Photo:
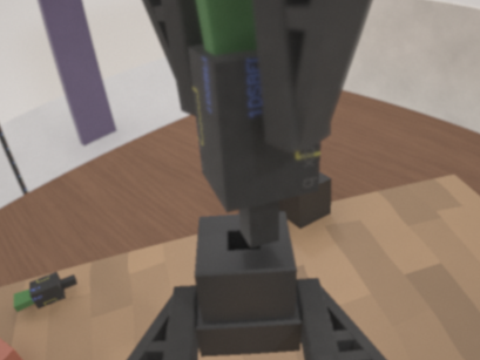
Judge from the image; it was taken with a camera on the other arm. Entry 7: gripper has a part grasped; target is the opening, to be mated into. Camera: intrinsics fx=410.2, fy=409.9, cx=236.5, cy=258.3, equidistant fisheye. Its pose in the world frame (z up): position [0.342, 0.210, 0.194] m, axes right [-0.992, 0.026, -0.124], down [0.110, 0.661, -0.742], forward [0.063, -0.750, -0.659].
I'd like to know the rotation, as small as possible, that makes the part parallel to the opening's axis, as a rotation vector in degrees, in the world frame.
[0, 0, 0]
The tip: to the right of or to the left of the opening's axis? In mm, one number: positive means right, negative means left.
3.1
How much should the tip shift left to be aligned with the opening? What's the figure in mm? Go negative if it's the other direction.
3.1
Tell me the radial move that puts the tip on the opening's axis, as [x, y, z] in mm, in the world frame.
[3.1, -2.0, 0.2]
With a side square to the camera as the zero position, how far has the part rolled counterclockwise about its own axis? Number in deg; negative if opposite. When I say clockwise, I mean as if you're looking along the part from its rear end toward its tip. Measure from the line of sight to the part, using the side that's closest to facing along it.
21
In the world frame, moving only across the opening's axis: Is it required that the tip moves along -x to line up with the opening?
No
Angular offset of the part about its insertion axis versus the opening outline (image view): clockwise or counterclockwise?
counterclockwise
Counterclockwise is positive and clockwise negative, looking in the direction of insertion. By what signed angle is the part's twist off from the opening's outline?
+18°
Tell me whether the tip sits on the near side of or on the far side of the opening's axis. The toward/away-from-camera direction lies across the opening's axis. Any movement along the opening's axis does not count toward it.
Near side
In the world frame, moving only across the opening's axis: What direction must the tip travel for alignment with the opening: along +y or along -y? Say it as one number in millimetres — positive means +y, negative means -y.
-2.0
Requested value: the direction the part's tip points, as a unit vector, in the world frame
[0.07, 0.01, -1.00]
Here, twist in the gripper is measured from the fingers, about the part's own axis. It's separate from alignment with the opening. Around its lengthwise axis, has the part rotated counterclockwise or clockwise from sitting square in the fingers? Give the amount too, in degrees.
Clockwise, 19°
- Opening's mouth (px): [243, 239]
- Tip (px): [259, 236]
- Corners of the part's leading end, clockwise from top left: [240, 231], [267, 224], [279, 241], [250, 248]
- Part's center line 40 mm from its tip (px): [250, 19]
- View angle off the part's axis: 52°
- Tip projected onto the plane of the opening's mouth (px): [259, 245]
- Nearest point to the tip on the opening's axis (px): [243, 230]
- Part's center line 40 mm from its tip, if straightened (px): [250, 19]
